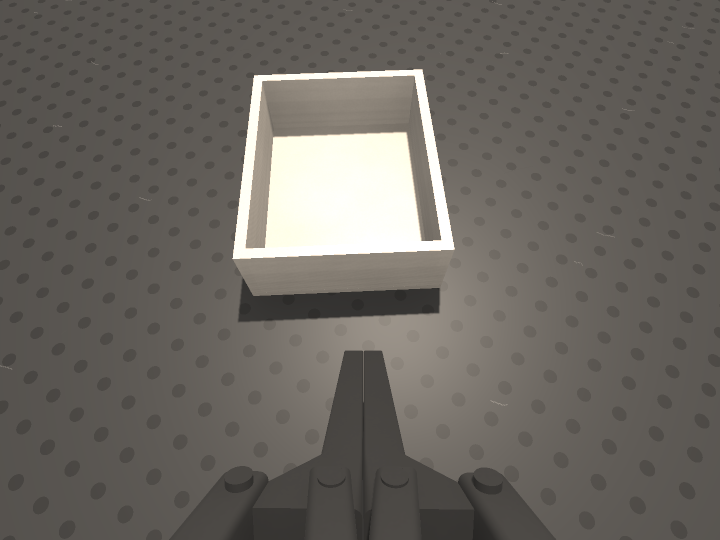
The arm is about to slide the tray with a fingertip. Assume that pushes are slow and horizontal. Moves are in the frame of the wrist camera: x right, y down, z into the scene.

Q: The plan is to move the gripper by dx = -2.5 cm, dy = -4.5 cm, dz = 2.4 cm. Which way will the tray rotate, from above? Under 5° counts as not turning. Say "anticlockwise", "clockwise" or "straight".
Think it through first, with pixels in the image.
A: The push goes from (363, 384) to (296, 248).
In the image, it goes mostly up.
The center of mass is at (342, 182). Projected to the push's height, it's at (342, 170).
The push's line passes left of the center of mass.
Pushing up, left of the center of mass, turns it clockwise.
Answer: clockwise
